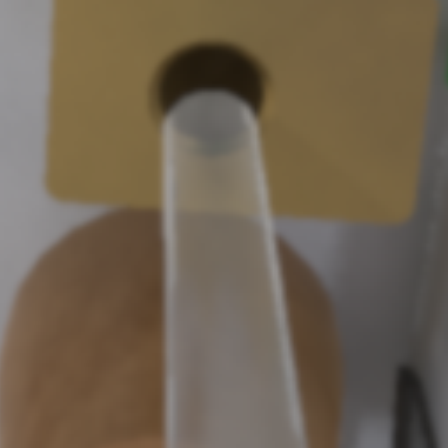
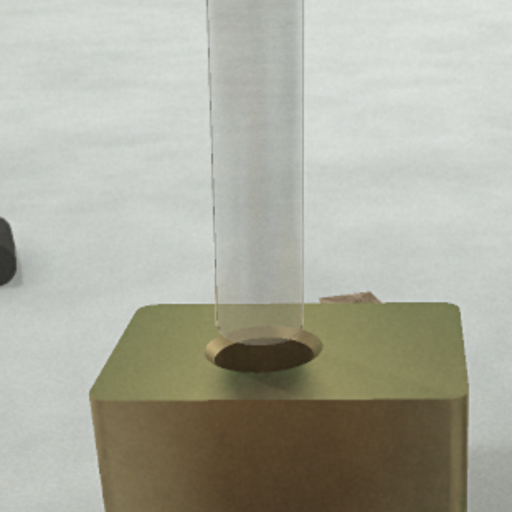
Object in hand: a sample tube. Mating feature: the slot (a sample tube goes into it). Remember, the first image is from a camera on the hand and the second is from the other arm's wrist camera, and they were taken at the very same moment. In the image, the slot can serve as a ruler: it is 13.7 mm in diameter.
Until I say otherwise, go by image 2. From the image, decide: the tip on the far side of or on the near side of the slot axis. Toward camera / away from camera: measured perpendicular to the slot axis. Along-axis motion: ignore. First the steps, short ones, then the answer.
Image 2: tip at (260, 330), slot at (263, 348)
Image 1: tip at (210, 130), slot at (211, 98)
Let g be the gap along the axis, d the offset away from image 2's camera, and s the offset to the right in image 2
s ≈ -0.3 mm
In image 2 it looks 2.4 mm out along the axis: 0.92 g + 0.39 d = 2.4
In image 1 it looks 4.0 mm out along the axis: 0.44 g - 0.9 d - 0.07 s = 4.0
Solving: g = 3.7 mm, d = -2.6 mm
Answer: Near side
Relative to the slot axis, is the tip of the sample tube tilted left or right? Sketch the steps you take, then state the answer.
Tip at (260, 330)
30 mm back along its center line: (256, 104)
If it were straight, that would be at (245, 105)
The difference has a component of 11.2 px right
At about 8.12 px/mm, that's 11.2 / 8.12 = 1.4 mm
Its back end leans asin(1.4 / 30) = 3° that way, so its tip points left
Answer: Left
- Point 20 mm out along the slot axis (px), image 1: (210, 175)
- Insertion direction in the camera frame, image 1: [0.00, -0.27, 0.96]
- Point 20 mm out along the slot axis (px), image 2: (254, 207)
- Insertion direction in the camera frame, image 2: [0.02, 0.91, 0.42]
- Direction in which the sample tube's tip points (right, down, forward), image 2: [-0.03, 0.91, 0.40]
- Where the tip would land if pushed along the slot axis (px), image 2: (261, 355)
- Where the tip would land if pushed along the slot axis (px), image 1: (210, 117)
